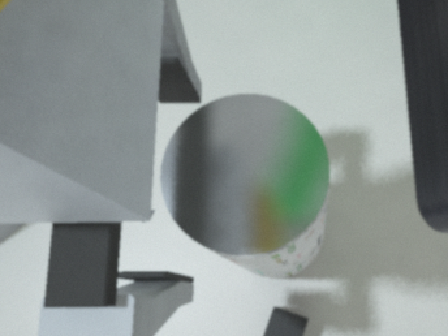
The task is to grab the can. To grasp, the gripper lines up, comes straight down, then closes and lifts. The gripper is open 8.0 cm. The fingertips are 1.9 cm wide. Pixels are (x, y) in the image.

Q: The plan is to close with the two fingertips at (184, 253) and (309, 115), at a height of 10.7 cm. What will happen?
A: It's held firmly, and lifts cleanly.
